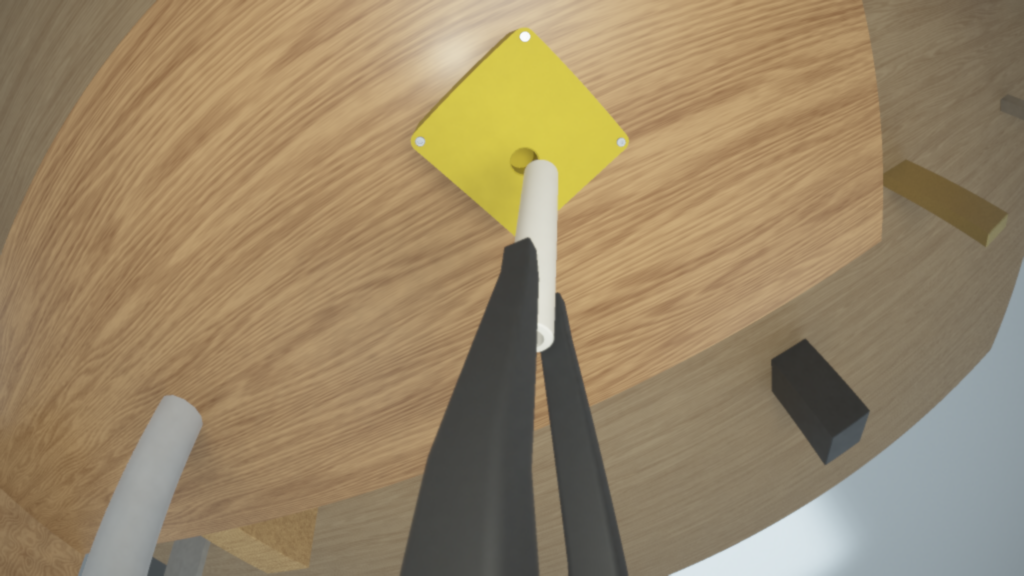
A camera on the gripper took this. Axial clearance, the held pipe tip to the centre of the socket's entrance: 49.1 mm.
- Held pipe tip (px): (541, 174)
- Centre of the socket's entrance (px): (524, 161)
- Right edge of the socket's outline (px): (538, 161)
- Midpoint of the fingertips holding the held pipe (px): (536, 277)
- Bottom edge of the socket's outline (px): (524, 174)
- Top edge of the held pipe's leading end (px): (541, 159)
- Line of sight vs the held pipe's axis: 31 degrees
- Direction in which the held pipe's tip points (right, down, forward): [0.09, -0.72, 0.69]
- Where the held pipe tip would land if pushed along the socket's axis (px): (524, 150)

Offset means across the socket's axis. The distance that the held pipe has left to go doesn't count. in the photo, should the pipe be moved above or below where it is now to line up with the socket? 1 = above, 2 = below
2

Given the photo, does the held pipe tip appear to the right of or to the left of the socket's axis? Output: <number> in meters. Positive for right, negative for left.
0.000

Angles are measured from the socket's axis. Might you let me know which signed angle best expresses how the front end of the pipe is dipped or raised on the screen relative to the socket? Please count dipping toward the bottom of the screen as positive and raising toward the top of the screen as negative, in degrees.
-15°

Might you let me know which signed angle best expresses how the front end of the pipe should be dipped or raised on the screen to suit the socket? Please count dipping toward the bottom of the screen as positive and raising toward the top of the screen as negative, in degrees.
+15°
